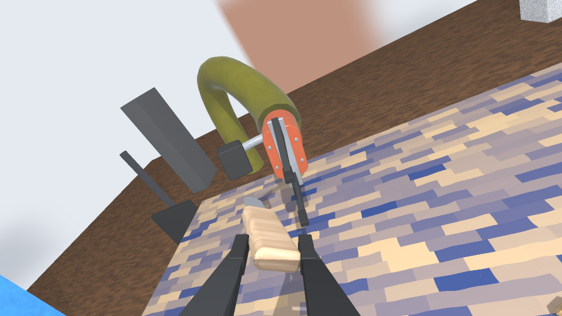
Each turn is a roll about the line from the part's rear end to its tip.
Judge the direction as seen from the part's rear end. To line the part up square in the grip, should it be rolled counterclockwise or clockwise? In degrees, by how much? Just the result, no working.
14.3 degrees counterclockwise
